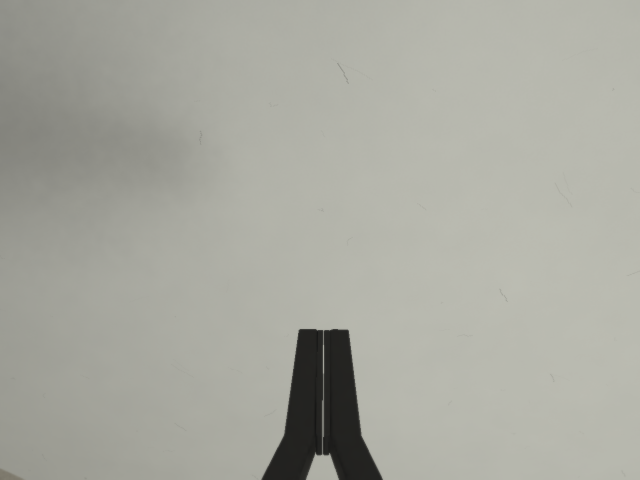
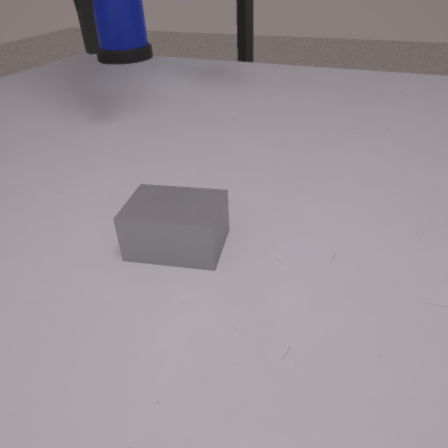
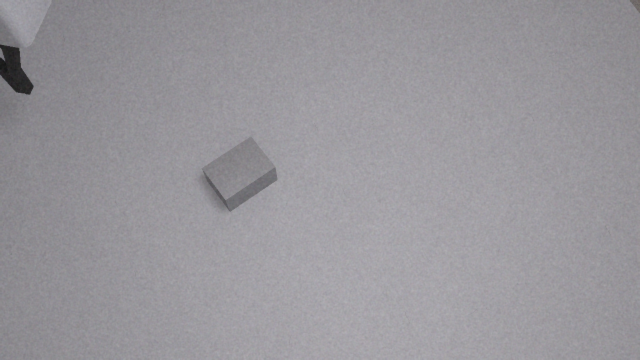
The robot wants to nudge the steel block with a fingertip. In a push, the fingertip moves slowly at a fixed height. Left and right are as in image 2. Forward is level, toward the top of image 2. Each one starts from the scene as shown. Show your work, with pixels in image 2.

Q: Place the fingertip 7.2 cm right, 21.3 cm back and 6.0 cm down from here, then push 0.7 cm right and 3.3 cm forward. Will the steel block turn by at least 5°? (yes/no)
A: Center of mass: [175, 225]
Path: [151, 267] to [173, 229]
The line of the push goes through the center of mass.
That leaves almost no lever to turn it.
Answer: no

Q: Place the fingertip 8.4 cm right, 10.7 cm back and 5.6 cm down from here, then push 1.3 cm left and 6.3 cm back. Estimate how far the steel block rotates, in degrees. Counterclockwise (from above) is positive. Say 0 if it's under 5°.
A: Center of mass: [175, 225]
Path: [189, 165] to [159, 214]
Looking along the push, its line passes 1.0 cm right of the center of mass.
Pushing on the right turns it counterclockwise.
Answer: 31

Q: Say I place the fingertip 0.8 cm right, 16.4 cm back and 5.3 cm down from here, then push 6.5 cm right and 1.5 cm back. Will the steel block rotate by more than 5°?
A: Center of mass: [175, 225]
Path: [52, 207] to [159, 218]
Looking along the push, its line passes 0.8 cm right of the center of mass.
Pushing on the right turns it counterclockwise.
Answer: Yes
